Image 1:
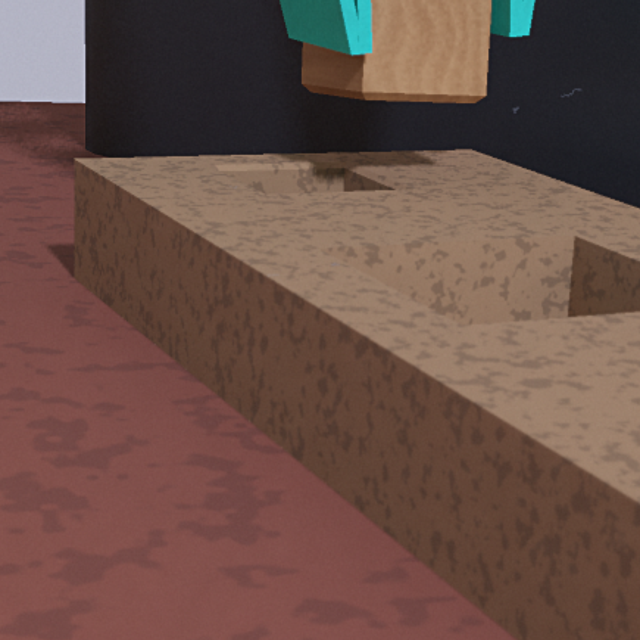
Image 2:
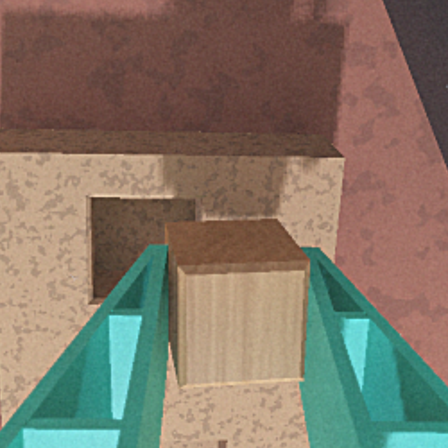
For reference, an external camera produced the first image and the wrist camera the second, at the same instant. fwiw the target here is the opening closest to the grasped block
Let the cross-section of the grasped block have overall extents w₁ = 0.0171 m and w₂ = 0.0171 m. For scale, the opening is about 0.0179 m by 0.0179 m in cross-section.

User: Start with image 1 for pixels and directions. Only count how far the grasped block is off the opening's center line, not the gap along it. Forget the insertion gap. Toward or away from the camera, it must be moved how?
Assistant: Toward the camera
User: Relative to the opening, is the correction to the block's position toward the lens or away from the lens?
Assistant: Toward the lens
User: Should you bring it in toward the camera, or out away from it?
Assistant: In toward the camera
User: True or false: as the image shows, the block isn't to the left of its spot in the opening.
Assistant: True
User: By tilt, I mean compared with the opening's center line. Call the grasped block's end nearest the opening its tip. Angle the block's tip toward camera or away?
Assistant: away
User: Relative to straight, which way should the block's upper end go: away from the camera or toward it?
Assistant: Its upper end should go toward the camera.
